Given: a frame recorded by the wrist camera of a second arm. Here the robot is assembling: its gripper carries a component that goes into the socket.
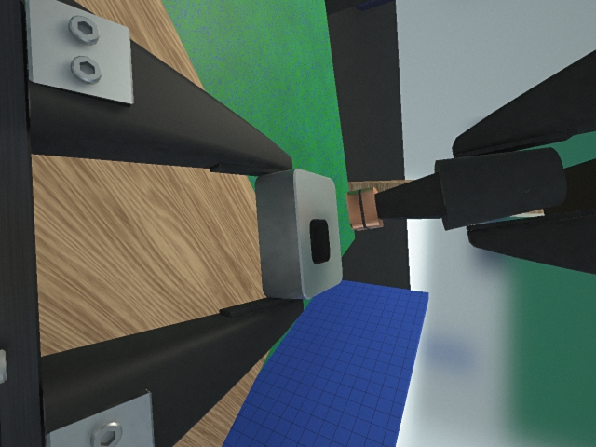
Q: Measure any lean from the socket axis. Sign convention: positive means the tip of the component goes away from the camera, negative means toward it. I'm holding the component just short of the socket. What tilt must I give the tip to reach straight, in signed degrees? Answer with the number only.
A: 8

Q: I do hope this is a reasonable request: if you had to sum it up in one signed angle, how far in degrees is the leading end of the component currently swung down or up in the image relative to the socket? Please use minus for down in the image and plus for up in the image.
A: -4°

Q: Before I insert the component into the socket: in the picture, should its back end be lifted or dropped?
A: Dropped

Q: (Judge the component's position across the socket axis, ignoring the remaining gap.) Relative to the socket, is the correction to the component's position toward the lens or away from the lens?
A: Toward the lens

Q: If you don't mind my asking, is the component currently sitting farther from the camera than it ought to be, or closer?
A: farther
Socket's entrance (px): (320, 240)
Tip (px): (352, 212)
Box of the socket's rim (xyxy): [308, 218, 330, 265]
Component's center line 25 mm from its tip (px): (423, 199)
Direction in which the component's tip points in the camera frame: [-0.92, 0.15, 0.37]
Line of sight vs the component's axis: 79°
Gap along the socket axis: 9.7 mm
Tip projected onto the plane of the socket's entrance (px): (328, 214)
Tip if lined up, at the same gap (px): (345, 239)
